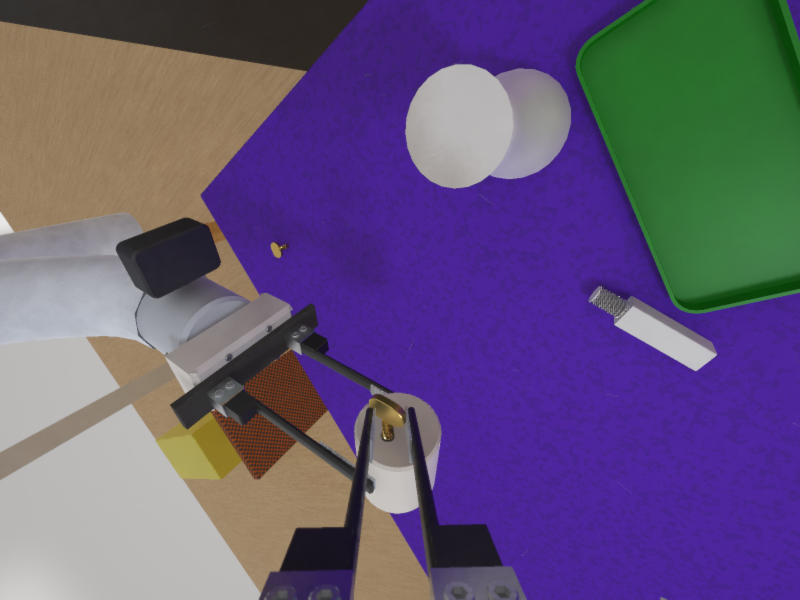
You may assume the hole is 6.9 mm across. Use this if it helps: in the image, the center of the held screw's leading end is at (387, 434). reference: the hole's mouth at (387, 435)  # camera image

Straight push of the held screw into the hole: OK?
Yes. It's lined up and straight, so slide it straight in.
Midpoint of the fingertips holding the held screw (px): (390, 415)
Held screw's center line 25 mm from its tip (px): (387, 406)
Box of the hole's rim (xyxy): [381, 429, 394, 441]
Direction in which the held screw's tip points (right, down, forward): [0.00, 0.80, 0.60]
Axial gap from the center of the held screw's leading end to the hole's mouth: 0.1 mm
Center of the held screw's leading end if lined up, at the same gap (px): (387, 434)
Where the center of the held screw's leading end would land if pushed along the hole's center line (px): (387, 435)
